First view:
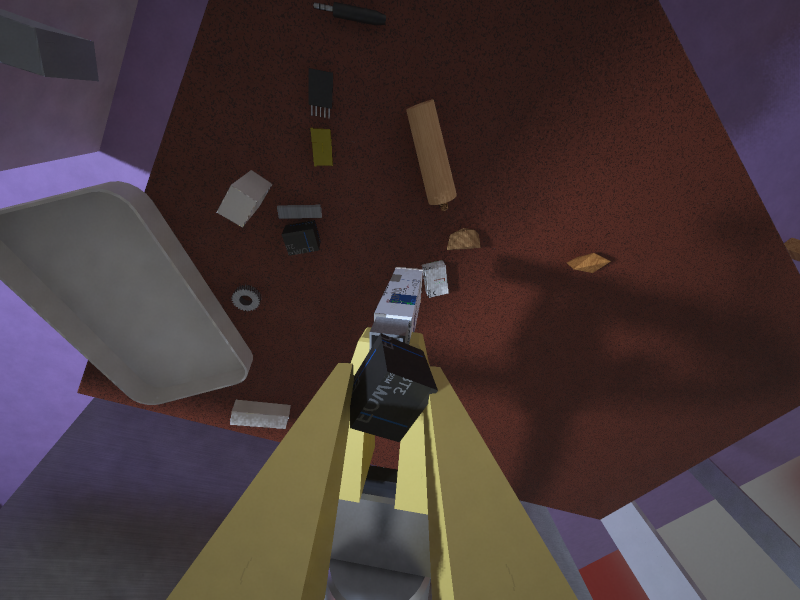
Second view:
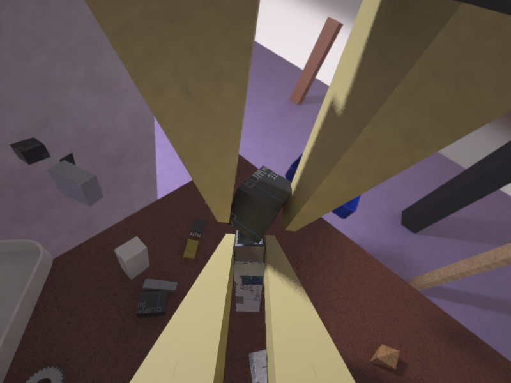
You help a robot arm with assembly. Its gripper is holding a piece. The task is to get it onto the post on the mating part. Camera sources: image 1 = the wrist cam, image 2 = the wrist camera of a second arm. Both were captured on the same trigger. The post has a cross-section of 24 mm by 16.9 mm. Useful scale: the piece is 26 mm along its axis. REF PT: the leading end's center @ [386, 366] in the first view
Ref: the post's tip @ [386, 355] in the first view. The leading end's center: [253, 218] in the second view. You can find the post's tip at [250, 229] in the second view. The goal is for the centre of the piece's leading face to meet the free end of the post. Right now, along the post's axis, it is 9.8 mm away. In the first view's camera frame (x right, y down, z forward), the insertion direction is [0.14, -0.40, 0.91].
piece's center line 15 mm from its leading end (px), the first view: [390, 389]
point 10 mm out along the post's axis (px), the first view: [382, 368]
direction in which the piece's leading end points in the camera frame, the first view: [-0.15, -0.43, 0.89]
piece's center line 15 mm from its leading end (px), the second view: [262, 200]
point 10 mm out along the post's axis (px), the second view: [250, 219]
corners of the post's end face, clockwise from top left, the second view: [238, 215], [263, 216], [264, 246], [235, 245]
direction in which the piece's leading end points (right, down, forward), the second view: [-0.32, 0.72, 0.62]
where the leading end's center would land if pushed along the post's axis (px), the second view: [253, 228]
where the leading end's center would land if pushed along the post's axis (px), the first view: [389, 354]
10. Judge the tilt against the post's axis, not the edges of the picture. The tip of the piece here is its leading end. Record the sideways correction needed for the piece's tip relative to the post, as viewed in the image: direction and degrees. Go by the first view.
Right, 16°
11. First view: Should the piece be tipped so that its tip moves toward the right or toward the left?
Its tip should move toward the right.
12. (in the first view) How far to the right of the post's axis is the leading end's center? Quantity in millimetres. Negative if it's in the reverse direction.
1.4
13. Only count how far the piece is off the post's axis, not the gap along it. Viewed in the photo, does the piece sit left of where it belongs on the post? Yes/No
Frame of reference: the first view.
No
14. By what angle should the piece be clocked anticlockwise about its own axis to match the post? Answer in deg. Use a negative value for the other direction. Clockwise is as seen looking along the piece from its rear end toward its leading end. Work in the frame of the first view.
28
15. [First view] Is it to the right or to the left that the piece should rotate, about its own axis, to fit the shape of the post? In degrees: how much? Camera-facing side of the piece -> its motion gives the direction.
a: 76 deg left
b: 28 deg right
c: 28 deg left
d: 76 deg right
c
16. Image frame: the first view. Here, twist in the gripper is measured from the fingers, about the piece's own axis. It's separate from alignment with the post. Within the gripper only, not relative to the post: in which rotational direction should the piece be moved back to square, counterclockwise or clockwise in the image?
Counterclockwise
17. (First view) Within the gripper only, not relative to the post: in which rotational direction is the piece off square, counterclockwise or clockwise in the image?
Clockwise
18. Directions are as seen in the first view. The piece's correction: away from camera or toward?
Away from the camera.
